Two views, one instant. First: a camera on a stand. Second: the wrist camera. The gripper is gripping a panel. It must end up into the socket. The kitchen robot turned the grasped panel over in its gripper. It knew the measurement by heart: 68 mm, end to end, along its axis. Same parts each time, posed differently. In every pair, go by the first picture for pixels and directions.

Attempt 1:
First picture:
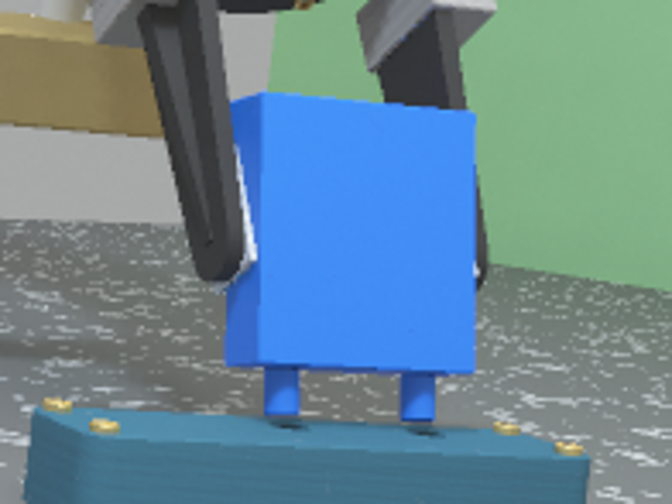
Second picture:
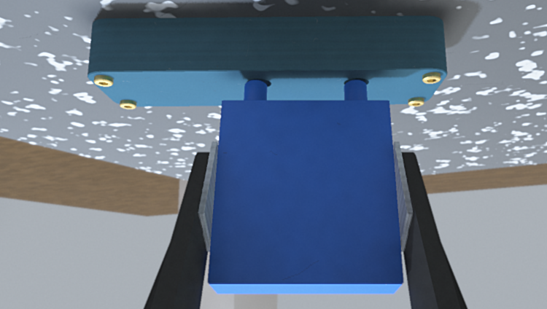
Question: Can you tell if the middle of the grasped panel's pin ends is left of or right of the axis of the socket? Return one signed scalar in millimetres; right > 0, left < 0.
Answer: -2.1

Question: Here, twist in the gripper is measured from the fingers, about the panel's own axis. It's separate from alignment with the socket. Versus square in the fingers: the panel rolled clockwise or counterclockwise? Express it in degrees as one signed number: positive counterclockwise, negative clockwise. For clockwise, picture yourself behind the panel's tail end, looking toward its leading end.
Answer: 0

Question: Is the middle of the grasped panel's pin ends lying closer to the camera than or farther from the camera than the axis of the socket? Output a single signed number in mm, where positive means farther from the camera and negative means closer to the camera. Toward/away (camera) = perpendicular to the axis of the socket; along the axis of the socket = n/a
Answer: 2.1

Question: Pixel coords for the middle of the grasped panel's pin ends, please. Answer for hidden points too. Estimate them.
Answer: (350, 419)

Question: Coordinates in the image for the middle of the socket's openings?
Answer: (358, 429)

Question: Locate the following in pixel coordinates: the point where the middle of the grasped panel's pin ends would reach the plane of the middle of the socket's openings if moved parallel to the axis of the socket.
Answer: (349, 427)

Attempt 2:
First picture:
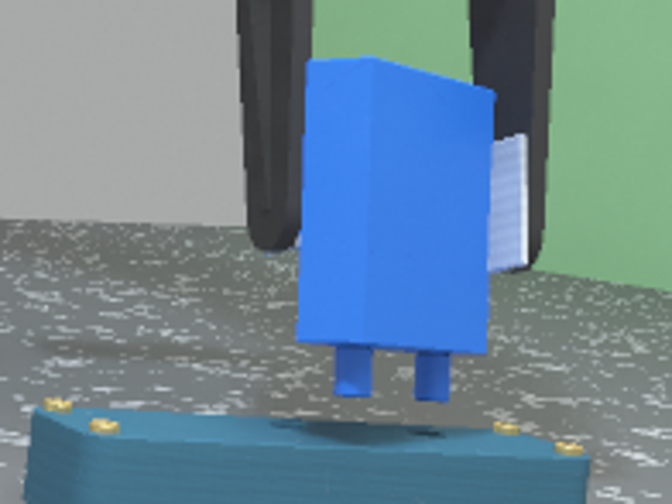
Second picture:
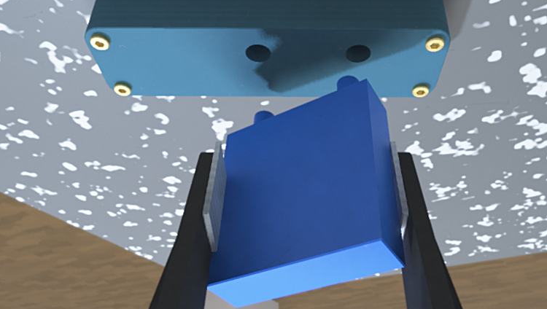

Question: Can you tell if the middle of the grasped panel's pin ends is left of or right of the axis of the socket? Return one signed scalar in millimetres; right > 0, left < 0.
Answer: 6.3

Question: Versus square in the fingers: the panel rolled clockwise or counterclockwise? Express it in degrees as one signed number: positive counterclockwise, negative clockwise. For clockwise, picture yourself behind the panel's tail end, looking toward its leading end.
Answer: 30

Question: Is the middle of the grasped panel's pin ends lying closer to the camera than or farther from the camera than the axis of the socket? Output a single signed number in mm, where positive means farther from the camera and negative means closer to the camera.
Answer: -12.6

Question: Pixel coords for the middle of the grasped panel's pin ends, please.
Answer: (393, 399)

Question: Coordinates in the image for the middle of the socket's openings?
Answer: (358, 429)

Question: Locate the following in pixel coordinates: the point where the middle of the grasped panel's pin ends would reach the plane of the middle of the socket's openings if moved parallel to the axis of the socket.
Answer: (387, 441)

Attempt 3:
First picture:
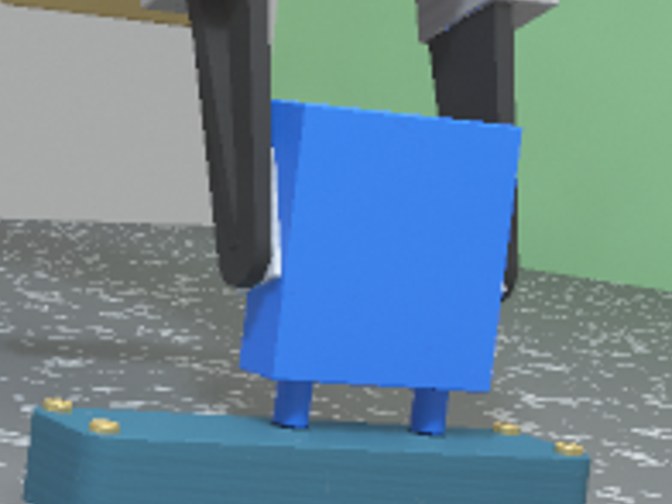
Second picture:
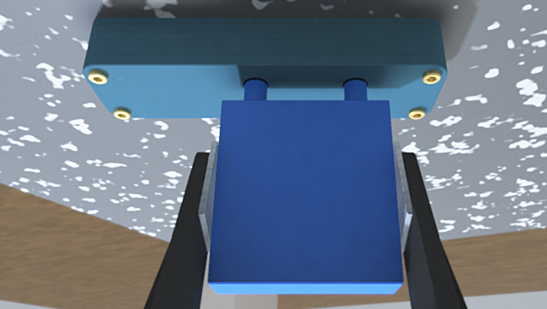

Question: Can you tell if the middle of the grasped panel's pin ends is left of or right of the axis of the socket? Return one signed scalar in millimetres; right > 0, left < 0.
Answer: 0.0

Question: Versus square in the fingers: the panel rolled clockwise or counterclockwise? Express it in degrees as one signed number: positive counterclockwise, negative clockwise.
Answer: 0

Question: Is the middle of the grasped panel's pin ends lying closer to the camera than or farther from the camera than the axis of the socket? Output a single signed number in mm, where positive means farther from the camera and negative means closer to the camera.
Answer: 0.0

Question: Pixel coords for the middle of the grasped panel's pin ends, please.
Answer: (358, 429)

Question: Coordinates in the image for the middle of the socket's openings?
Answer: (358, 429)

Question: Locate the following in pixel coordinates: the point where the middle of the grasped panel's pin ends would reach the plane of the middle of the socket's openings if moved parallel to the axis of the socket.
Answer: (358, 429)

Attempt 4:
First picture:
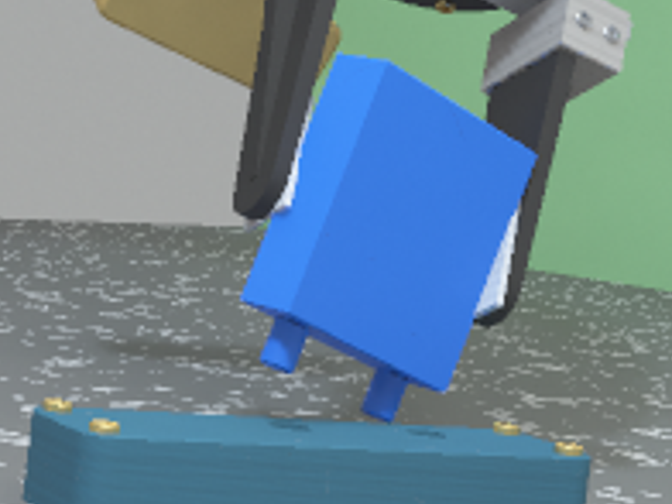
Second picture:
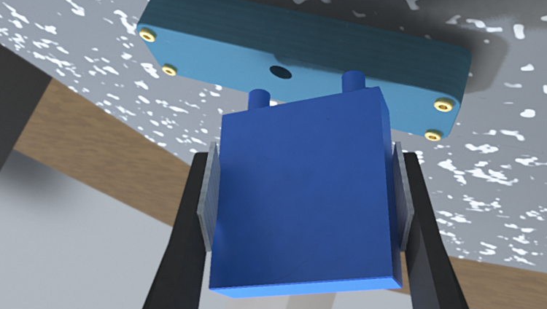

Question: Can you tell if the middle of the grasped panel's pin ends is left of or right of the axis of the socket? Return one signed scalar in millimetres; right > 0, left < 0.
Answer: -7.8

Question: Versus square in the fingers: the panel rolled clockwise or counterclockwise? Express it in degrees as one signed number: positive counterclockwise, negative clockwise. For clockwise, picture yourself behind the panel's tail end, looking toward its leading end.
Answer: 19

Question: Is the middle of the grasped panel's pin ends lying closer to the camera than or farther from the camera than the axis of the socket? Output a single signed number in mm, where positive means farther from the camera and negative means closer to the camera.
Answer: 3.9

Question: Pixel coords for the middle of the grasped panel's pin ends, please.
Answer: (326, 393)

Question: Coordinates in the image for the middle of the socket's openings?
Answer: (358, 429)

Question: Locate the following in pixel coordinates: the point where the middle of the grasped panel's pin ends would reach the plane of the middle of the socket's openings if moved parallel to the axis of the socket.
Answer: (322, 422)
